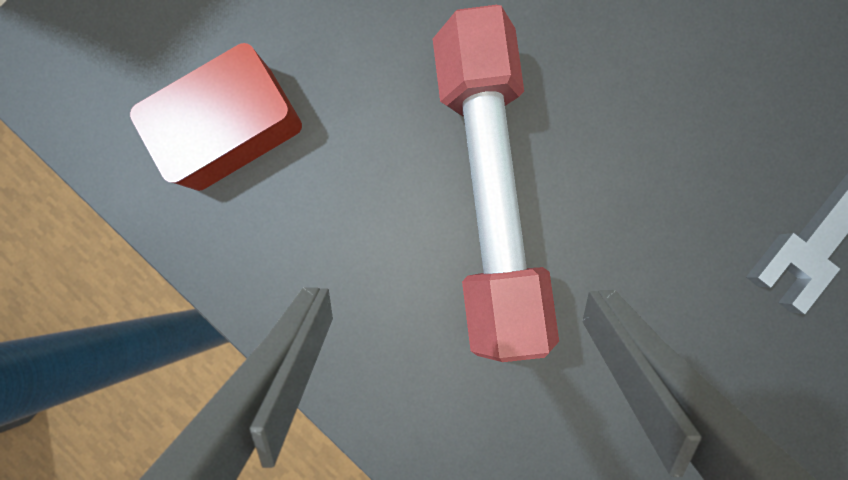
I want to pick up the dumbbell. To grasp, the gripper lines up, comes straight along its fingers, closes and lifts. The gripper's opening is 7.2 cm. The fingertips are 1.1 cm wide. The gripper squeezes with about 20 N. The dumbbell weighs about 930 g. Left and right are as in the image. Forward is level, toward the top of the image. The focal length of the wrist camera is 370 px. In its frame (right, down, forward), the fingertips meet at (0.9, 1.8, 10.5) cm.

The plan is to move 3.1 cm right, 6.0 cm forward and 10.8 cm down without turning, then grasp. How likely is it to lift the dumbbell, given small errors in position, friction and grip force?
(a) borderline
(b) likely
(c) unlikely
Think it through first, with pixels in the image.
Open fingertips: (435, 183) and (559, 183)
Their height above the table: 1.8 cm
Way in: clear.
The fingers overlap it by 2.0 cm from their tips.
Width at the pads: 2.5 cm
Once gripped, the pads press on it about 5° from head-on.
Weight: about 930 g
Center of mass: (493, 184)
The pads can hold that.
Answer: b

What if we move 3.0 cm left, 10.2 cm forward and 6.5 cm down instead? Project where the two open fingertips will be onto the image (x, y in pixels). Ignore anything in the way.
(310, 77) and (458, 76)

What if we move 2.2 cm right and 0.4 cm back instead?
(409, 319) and (666, 322)

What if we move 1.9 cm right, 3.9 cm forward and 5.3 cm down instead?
(410, 200) and (577, 201)

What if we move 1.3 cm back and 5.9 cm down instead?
(367, 320) and (531, 322)
